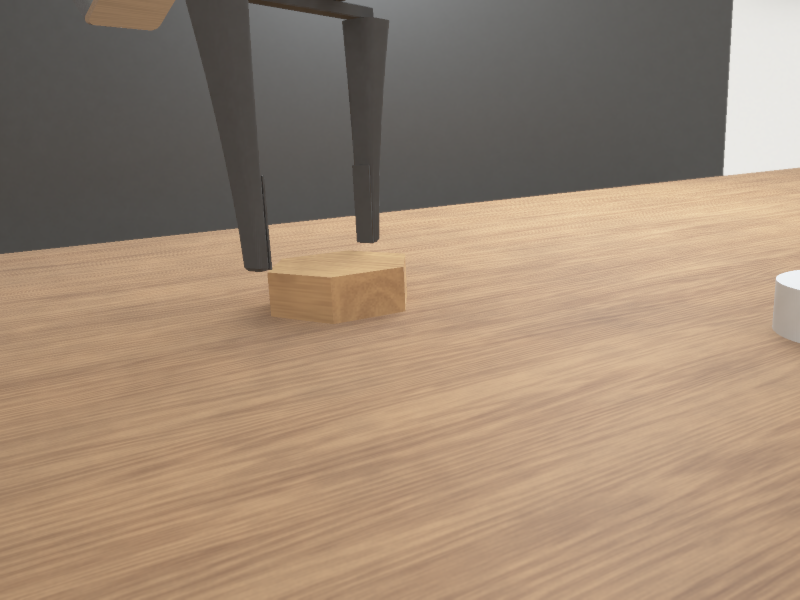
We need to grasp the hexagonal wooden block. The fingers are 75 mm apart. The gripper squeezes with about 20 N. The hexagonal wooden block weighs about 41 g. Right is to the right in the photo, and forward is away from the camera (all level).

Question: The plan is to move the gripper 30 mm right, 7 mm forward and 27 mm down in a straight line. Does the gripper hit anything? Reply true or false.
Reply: true
